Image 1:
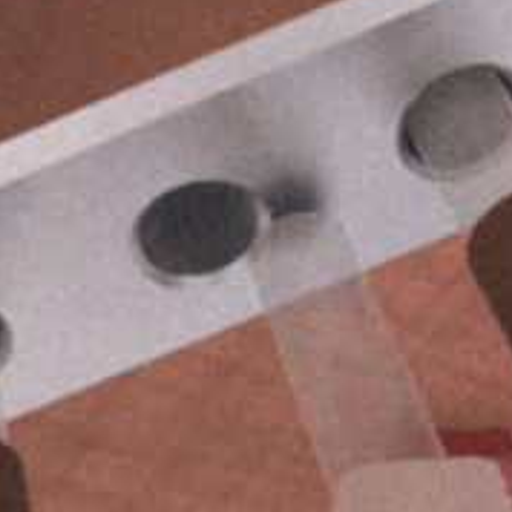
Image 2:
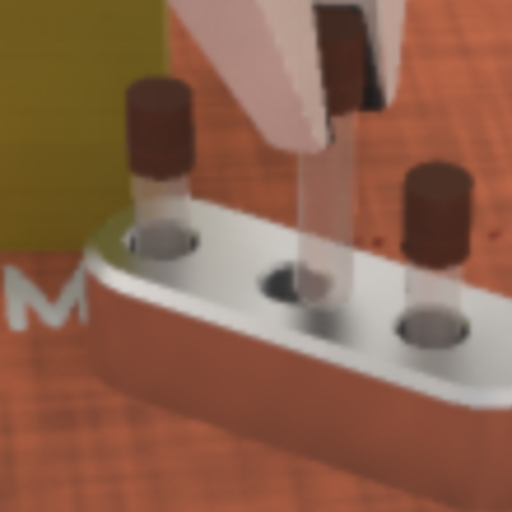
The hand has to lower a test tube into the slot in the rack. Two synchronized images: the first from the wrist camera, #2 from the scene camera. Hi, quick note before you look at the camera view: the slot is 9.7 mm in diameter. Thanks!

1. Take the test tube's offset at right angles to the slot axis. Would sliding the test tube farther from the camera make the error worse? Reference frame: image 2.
No

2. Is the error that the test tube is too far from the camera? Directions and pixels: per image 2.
No

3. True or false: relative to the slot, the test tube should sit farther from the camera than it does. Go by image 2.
True

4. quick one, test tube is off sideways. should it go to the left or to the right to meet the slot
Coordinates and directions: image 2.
to the left
